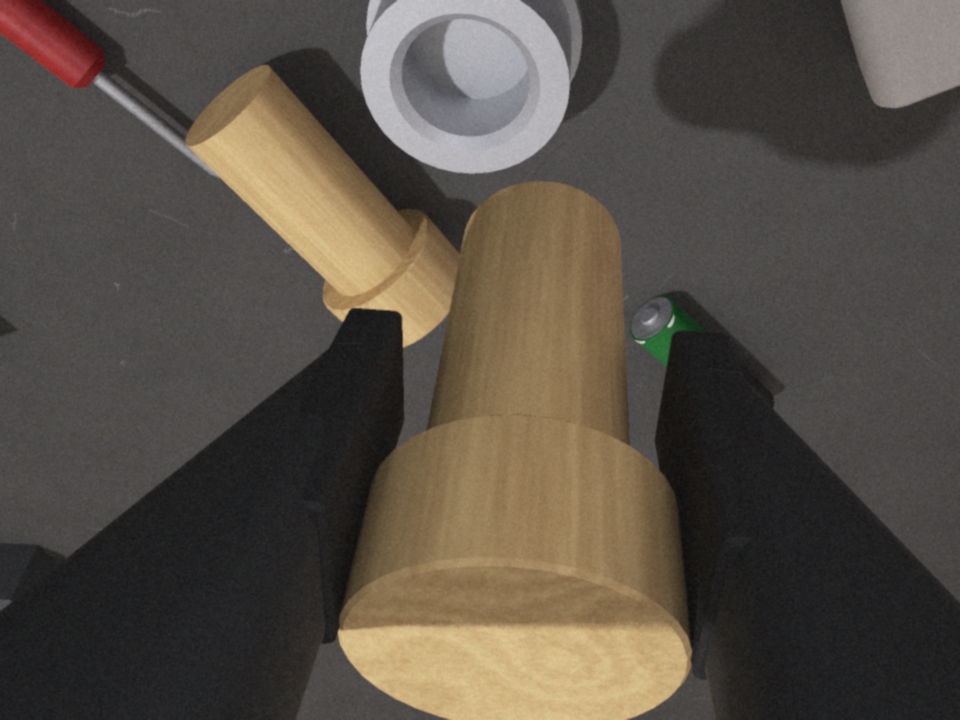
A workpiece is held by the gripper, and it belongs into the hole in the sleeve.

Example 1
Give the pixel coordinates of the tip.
[541, 249]
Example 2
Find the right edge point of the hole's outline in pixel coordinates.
[528, 96]
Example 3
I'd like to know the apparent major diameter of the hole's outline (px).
131
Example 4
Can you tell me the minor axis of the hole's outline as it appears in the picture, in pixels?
115
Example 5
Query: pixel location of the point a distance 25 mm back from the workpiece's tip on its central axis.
[532, 367]
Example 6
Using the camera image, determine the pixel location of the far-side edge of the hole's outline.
[459, 141]
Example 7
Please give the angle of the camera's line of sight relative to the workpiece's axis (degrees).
36
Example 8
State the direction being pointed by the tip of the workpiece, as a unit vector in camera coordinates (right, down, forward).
[0.09, -0.69, 0.72]
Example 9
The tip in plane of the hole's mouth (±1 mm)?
No
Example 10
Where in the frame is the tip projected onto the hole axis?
[431, 251]
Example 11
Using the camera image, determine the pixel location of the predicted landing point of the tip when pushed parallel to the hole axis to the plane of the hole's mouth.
[553, 82]
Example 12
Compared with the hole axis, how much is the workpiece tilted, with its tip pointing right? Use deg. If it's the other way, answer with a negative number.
1
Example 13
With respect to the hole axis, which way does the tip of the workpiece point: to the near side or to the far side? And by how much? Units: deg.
6 deg to the far side
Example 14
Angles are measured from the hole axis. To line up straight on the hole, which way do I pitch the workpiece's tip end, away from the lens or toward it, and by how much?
Toward the lens, 6°
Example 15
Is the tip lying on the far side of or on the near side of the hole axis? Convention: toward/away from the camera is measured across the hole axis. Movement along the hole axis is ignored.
Near side
